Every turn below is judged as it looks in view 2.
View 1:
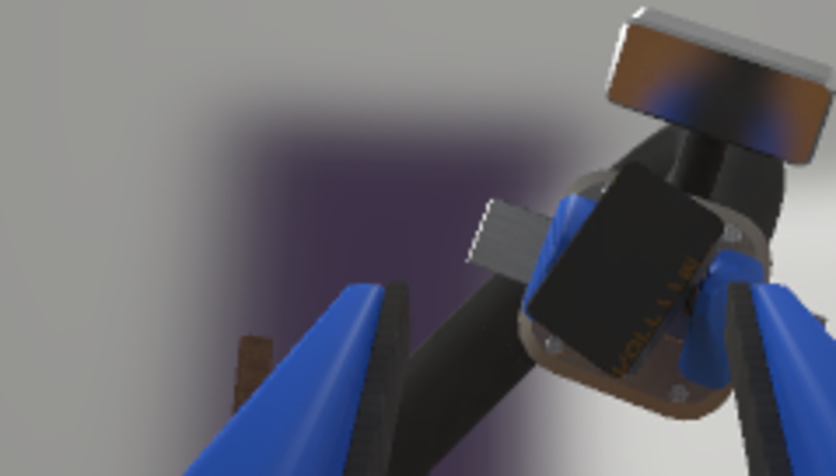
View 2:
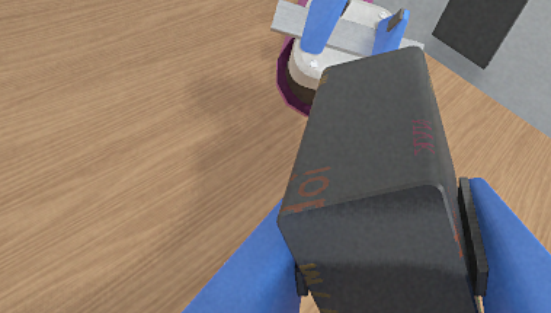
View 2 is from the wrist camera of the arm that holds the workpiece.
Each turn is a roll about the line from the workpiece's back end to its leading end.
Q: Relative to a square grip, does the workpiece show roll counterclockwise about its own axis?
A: yes

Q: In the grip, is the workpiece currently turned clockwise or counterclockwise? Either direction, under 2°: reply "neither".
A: counterclockwise
